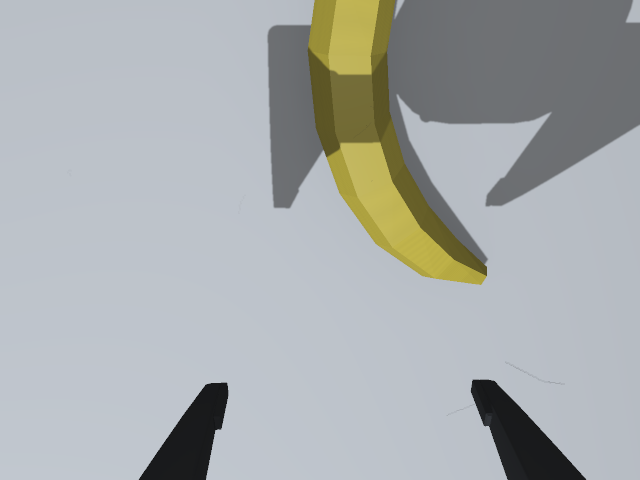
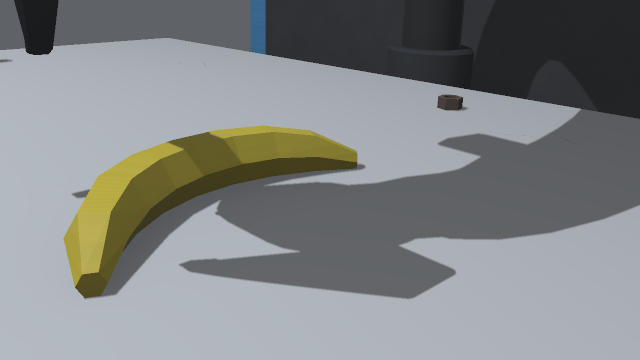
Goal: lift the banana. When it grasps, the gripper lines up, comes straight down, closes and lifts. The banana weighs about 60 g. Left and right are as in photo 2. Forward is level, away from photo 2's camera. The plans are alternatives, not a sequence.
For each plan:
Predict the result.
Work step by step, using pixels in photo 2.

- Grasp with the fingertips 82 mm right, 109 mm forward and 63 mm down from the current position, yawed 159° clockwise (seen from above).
Open fingertips: [206, 130] and [329, 150]
Their height above the table: 7 mm
Way in: a finger hits the banana at [329, 139].
Answer: A finger hits the banana on the way in.

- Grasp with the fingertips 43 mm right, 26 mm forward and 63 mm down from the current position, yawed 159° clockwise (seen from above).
Open fingertips: [82, 176] and [233, 209]
Their height above the table: 8 mm
Way in: clear.
The fingers overlap it by 15 mm from their tips.
Width at the pads: 26 mm
Once gripped, the pads press on it about 5° from head-on.
Weight: about 60 g
Center of mass: [201, 174], 24 mm horizontally from the middle of where it's gripped
The pads can hold that.
Answer: It's held firmly, and lifts cleanly.
